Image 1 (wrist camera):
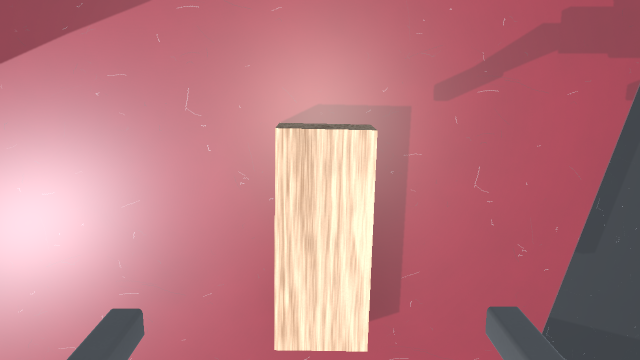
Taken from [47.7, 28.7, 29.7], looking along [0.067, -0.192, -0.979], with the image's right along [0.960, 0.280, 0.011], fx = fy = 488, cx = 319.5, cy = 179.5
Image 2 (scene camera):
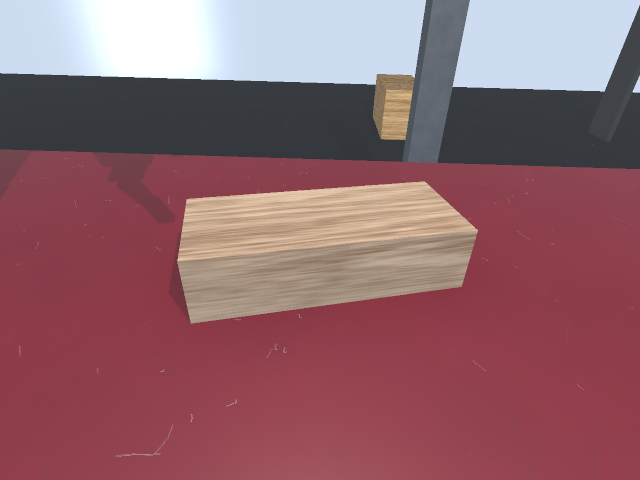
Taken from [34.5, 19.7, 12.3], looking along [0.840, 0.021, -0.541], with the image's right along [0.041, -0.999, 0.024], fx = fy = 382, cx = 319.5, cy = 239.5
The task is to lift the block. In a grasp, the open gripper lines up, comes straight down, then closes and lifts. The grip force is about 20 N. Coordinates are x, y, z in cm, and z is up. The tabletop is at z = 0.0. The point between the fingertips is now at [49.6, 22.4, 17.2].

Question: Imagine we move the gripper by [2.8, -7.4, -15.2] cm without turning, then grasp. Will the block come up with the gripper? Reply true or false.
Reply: true

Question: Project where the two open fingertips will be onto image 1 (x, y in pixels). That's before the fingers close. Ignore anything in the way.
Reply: [248, 318] and [402, 318]

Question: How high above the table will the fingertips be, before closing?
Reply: 2.0 cm

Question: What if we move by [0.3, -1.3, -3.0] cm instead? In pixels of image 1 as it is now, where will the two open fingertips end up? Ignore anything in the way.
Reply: [175, 314] and [450, 313]

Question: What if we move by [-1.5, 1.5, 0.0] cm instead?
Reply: [99, 259] and [450, 257]

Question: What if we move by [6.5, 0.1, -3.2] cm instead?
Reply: [360, 321] and [629, 320]

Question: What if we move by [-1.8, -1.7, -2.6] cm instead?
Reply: [107, 317] and [392, 316]

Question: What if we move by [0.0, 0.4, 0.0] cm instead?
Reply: [147, 309] and [490, 307]

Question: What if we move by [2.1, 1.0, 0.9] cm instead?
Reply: [218, 325] and [584, 323]

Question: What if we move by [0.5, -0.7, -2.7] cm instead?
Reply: [182, 306] and [465, 305]
